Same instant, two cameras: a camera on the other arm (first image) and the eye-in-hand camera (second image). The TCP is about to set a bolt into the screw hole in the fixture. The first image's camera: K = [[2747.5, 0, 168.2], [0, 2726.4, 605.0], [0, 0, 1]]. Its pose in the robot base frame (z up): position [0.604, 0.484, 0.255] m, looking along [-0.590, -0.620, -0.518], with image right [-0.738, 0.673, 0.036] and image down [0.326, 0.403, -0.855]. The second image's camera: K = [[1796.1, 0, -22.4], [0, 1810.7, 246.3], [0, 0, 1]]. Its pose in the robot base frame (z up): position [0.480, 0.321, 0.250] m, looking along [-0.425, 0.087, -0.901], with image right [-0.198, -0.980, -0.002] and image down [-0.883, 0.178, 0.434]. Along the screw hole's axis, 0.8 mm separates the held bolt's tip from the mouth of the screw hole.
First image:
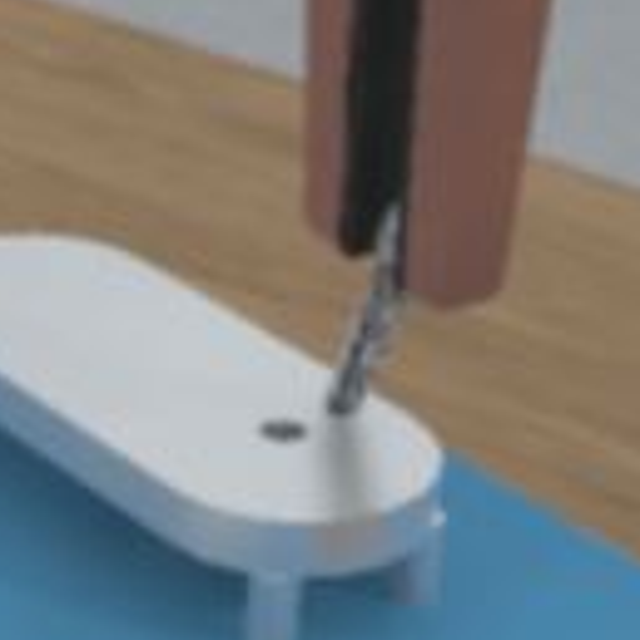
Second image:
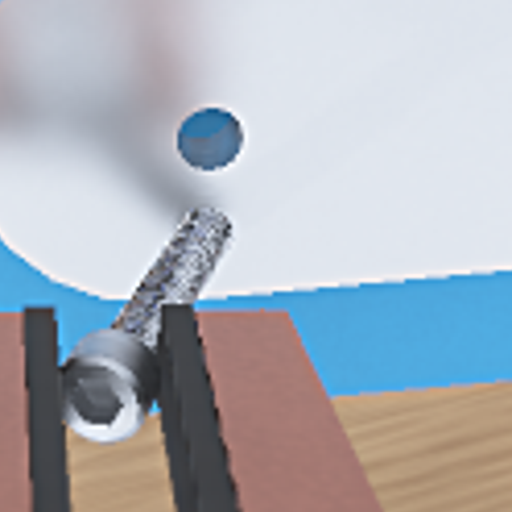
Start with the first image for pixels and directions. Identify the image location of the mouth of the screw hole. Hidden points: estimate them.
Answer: (282, 430)

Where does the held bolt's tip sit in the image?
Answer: (339, 408)

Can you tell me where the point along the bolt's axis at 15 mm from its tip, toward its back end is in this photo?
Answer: (382, 304)

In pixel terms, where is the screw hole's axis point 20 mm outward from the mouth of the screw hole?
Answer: (294, 247)

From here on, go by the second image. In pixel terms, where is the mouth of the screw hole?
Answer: (210, 139)

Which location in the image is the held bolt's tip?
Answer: (208, 230)

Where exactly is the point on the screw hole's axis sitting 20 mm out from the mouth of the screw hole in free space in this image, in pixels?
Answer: (246, 261)

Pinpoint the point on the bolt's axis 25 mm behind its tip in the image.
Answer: (102, 393)

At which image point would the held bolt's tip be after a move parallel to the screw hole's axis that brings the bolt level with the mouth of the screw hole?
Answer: (207, 226)

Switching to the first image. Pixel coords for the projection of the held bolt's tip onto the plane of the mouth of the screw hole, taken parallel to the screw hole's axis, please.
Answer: (339, 415)

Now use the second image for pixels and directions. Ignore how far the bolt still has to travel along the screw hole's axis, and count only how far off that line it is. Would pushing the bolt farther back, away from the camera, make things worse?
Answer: Yes

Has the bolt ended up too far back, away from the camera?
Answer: Yes

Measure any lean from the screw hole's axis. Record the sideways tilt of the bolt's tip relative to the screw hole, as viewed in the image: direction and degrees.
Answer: Right, 21°

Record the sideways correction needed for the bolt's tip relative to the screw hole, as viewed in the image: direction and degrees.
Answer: Left, 21°

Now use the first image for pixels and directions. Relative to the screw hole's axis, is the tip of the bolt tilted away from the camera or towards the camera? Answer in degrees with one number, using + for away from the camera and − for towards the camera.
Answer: 18

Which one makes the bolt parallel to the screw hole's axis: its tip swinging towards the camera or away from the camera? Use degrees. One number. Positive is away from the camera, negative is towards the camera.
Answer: -18
